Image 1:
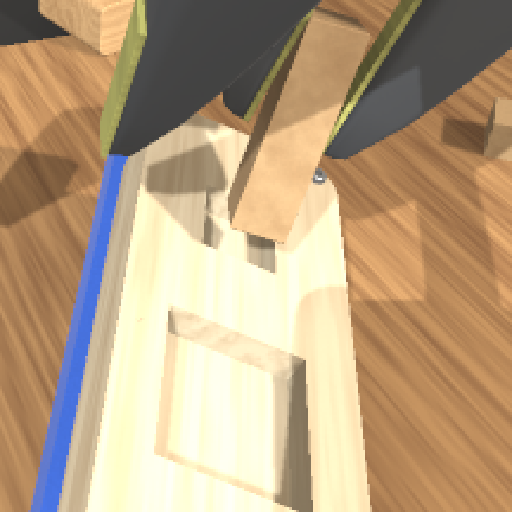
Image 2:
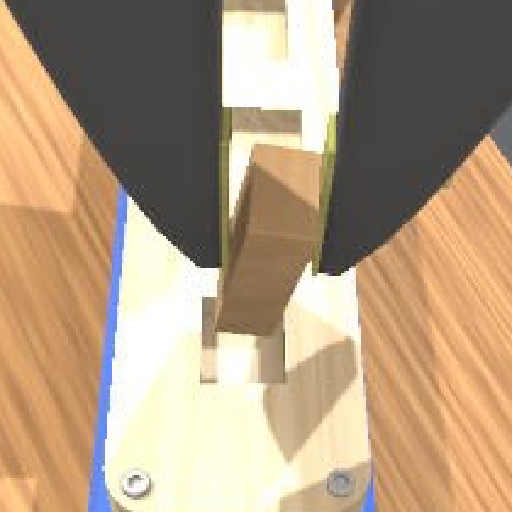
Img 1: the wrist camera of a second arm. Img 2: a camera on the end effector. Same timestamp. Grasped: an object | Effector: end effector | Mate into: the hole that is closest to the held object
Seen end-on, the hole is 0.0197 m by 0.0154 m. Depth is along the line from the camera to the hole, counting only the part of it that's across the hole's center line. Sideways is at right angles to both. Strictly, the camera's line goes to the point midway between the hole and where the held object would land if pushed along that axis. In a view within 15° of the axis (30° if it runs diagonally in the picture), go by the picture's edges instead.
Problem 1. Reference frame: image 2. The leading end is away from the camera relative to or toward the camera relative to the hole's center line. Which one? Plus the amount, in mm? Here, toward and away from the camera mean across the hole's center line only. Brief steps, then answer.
Image 2: leading end at (244, 297), hole at (243, 339)
Image 1: leading end at (254, 221), hole at (240, 228)
Let g be the gap along the axis, d the offset away from image 2's camera, and s the offset to the right in image 2
s ≈ 0.1 mm
In image 2 it looks 7.7 mm out along the axis: 0.59 g + 0.81 d = 7.7
In image 1 it looks 2.5 mm out along the axis: 0.84 g - 0.51 d - 0.16 s = 2.5
Solving: g = 6.1 mm, d = 5.1 mm
So: Away, 5.1 mm
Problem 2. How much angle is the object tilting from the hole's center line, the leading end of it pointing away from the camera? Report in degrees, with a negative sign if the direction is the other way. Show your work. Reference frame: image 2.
Leading end at (244, 297)
30 mm back along its center line: (274, 222)
If it were straight, that would be at (247, 179)
The difference has a component of 36.1 px toward the camera
At about 4.67 px/mm, that's 36.1 / 4.67 = 7.7 mm
Its rear end leans asin(7.7 / 30) = 15° that way, so its leading end points away from the camera
So: 15
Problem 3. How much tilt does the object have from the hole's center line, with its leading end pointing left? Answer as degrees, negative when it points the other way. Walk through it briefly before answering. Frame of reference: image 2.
Leading end at (244, 297)
30 mm back along its center line: (274, 222)
If it were straight, that would be at (247, 179)
The difference has a component of 27.1 px right
At about 6.41 px/mm, that's 27.1 / 6.41 = 4.2 mm
Its rear end leans asin(4.2 / 30) = 8° that way, so its leading end points left
So: 8
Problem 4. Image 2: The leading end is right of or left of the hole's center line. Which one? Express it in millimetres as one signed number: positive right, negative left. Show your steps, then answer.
Leading end at (244, 297), hole at (243, 339)
Gap along the axis ≈ 6.0 mm
Pushed straight in, it lands at (244, 317)
Its miss has a component of 0.3 px right
Scale that way ≈ 5.38 px/mm
Offset = 0.3 / 5.38 = 0.1 mm
So: 0.1
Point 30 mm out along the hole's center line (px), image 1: (321, 110)
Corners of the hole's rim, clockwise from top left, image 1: (207, 184), (274, 213), (275, 274), (202, 243)
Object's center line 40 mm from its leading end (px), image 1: (334, 18)
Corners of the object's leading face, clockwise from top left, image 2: (219, 257), (275, 264), (270, 338), (213, 331)
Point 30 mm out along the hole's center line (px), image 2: (246, 229)
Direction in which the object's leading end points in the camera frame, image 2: [-0.22, 0.33, 0.92]
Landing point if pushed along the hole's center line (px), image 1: (239, 243)
